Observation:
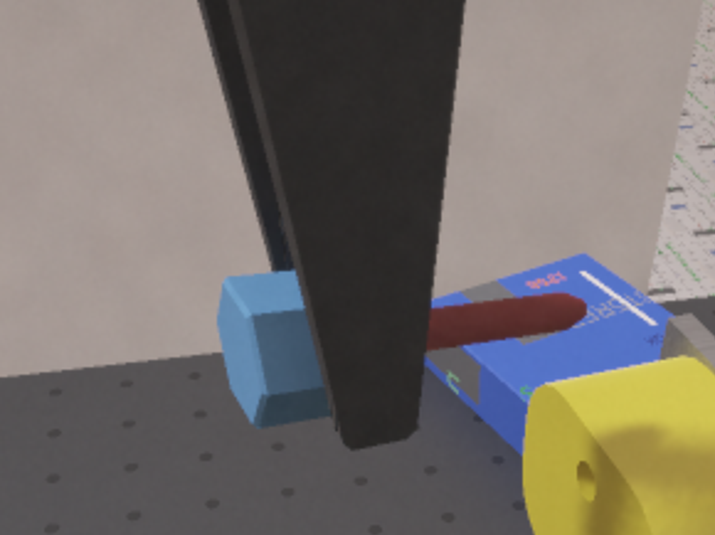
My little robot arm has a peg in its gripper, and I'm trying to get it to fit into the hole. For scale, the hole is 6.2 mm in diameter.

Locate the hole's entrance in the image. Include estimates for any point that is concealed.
(586, 481)
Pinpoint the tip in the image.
(581, 308)
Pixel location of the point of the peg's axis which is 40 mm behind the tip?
(287, 349)
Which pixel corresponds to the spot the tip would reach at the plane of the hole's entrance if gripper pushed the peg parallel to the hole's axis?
(594, 306)
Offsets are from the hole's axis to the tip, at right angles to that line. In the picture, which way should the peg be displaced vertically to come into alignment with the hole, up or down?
Down
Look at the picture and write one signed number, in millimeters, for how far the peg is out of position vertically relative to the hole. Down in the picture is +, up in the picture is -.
-23.2 mm
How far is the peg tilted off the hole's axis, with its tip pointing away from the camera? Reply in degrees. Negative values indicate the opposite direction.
9
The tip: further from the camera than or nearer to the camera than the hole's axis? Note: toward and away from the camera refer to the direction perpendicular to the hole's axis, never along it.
nearer
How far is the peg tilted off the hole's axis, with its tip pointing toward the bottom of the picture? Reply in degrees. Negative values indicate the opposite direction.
1
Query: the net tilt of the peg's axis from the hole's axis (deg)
9°
